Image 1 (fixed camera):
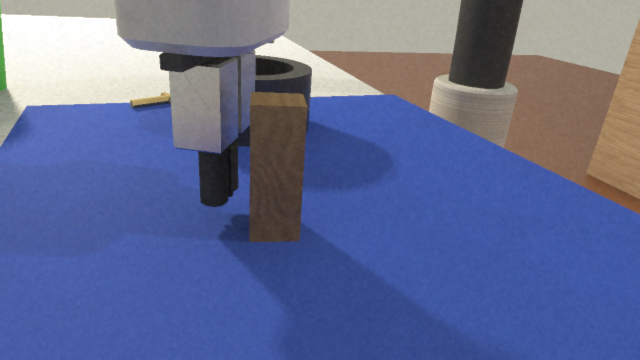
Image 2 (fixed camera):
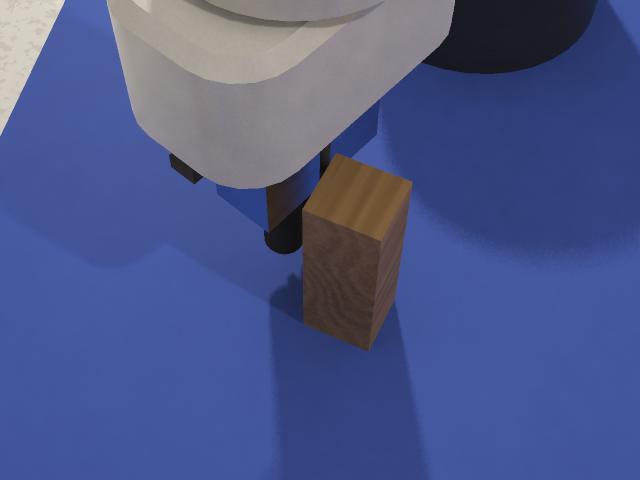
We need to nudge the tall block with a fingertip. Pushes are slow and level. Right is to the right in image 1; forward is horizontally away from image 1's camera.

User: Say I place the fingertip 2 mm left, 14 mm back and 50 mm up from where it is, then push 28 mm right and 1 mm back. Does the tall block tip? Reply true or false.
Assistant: true
